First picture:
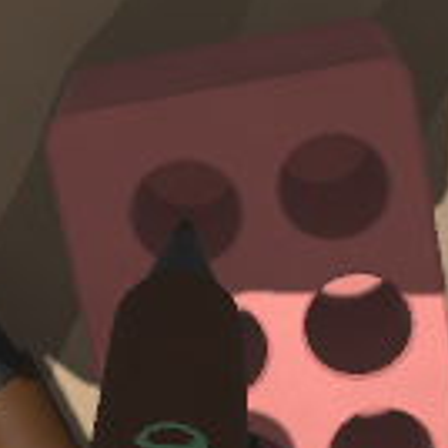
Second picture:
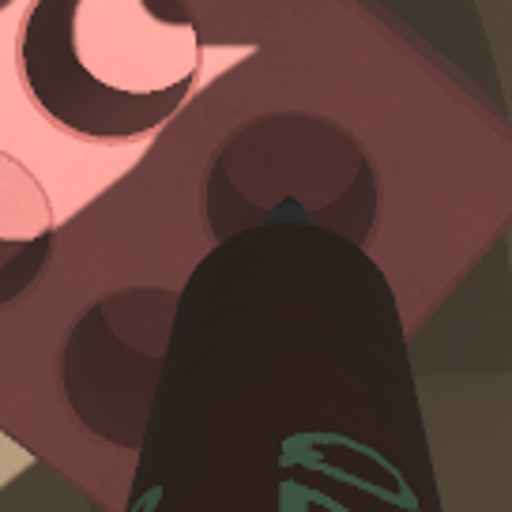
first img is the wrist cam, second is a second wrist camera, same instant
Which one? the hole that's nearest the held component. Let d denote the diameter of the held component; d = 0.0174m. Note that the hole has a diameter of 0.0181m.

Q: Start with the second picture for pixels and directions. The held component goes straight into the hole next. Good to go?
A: Yes. It's lined up and straight, so push it straight in.
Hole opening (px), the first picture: (186, 215)
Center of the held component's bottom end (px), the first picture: (185, 223)
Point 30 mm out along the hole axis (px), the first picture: (181, 288)
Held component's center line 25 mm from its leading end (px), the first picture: (181, 284)
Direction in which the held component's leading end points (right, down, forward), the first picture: [0.00, -0.22, 0.98]
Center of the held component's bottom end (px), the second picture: (289, 204)
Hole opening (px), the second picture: (291, 201)
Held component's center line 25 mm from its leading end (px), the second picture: (288, 273)
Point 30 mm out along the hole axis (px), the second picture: (290, 284)
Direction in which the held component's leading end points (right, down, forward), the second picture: [-0.02, -0.15, 0.99]
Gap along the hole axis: 0.0027 m
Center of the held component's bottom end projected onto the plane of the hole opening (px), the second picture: (289, 198)
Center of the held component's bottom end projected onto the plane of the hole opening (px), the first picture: (185, 217)

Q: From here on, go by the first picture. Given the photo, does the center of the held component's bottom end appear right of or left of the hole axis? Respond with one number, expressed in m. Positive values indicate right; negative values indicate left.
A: 0.0000
